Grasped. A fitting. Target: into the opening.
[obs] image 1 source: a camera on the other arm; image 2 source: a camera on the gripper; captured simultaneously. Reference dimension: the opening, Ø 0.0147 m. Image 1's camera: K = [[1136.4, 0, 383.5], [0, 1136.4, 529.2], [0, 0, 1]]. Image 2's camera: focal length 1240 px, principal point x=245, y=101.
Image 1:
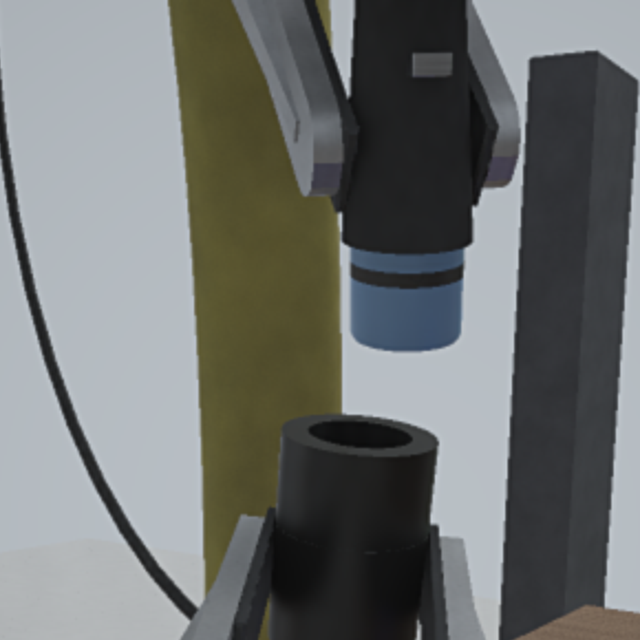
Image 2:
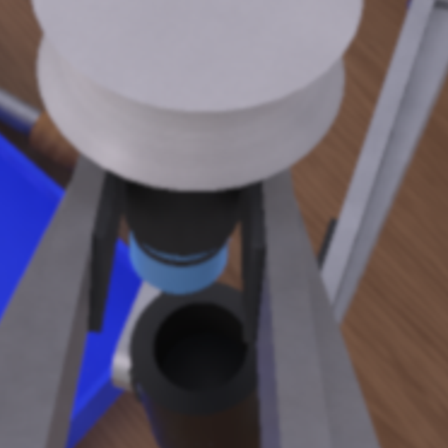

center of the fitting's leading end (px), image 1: x=405, y=335
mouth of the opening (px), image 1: x=360, y=434
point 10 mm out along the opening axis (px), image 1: x=366, y=363
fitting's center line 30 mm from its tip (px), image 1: x=409, y=88
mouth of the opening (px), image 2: x=200, y=345
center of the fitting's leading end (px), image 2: x=178, y=253
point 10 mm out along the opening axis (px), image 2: x=195, y=319
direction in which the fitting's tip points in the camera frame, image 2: [-0.08, 0.62, 0.78]
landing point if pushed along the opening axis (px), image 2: x=187, y=296
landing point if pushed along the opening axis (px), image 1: x=394, y=450
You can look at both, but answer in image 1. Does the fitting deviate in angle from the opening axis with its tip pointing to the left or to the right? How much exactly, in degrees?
right, 5°
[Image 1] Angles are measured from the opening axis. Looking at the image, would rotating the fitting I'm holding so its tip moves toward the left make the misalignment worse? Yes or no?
No
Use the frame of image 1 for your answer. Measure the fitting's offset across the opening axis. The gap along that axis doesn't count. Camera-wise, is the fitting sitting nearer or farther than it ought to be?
nearer
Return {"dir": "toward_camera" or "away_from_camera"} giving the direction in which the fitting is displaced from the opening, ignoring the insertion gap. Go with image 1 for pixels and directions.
{"dir": "toward_camera"}
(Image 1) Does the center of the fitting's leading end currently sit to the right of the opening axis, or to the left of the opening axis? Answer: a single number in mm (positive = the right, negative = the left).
4.8
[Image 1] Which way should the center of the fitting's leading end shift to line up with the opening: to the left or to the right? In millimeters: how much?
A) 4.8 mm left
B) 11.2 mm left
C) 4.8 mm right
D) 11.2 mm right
A
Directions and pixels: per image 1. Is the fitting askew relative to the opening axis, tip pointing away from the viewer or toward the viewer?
away
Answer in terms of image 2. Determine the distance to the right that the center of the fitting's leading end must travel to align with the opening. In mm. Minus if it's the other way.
0.6
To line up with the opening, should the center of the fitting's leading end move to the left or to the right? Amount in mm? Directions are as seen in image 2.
right, 0.6 mm
